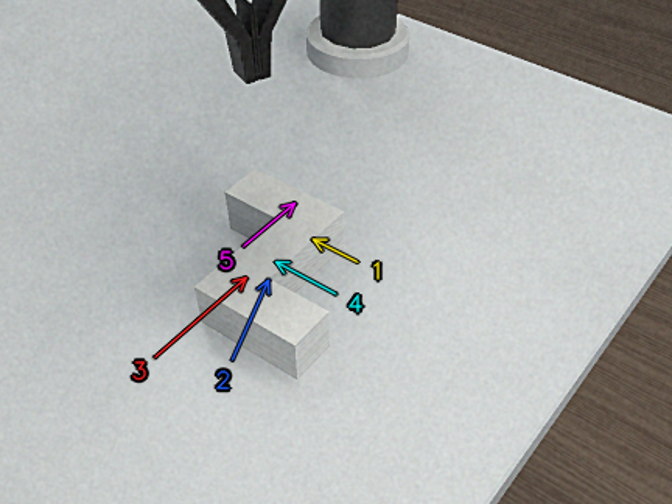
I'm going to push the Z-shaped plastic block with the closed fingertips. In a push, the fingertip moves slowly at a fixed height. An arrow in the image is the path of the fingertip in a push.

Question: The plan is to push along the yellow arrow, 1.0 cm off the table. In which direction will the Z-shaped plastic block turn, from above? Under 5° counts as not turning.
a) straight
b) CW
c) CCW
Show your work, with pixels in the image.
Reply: The push goes from (357, 262) to (313, 239).
In the image, it goes mostly left.
The center of mass is at (274, 265). Projected to the push's height, it's at (275, 272).
The push's line passes above the center of mass.
Pushing left, above the center of mass, turns it counterclockwise.
Answer: c
